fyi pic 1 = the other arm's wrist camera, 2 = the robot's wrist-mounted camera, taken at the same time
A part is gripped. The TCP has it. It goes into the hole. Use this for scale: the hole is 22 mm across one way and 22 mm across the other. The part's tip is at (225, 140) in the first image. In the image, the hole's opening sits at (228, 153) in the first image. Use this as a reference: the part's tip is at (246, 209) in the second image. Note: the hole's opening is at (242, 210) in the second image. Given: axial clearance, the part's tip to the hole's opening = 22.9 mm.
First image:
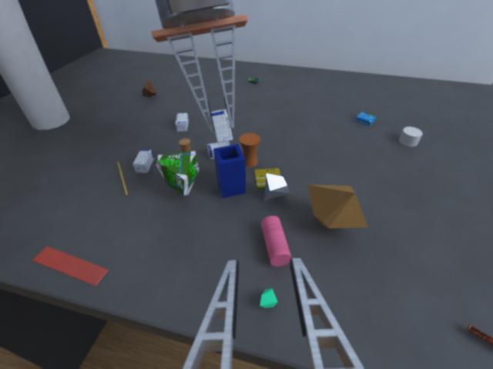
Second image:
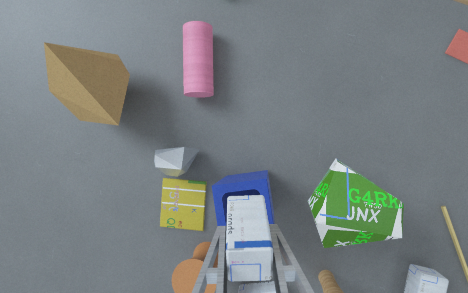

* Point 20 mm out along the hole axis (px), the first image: (227, 139)
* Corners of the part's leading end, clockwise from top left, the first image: (218, 140), (231, 138), (232, 140), (218, 142)
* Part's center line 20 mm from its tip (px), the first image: (221, 122)
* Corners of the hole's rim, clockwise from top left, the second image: (221, 193), (259, 188), (265, 227), (226, 231)
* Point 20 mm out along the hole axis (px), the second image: (239, 219)
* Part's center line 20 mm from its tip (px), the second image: (248, 239)
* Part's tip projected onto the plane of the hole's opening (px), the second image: (249, 200)
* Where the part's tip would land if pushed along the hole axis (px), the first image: (226, 156)
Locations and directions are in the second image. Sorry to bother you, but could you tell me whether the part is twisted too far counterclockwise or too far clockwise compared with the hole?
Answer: Clockwise
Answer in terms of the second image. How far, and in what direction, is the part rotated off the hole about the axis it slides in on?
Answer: 8 degrees clockwise
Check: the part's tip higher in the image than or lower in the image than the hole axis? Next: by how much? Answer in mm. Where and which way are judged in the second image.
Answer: Higher, 5.7 mm
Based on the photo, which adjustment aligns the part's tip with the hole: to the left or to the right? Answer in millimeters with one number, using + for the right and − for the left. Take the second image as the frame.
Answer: -3.7
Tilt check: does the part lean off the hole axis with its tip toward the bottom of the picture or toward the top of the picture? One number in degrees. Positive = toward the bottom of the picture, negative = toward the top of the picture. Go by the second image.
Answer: -26
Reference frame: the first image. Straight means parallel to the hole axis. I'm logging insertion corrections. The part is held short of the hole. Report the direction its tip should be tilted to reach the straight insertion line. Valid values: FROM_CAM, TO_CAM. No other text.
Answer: FROM_CAM
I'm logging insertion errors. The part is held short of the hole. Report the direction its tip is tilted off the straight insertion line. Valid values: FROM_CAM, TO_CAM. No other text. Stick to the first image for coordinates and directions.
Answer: TO_CAM
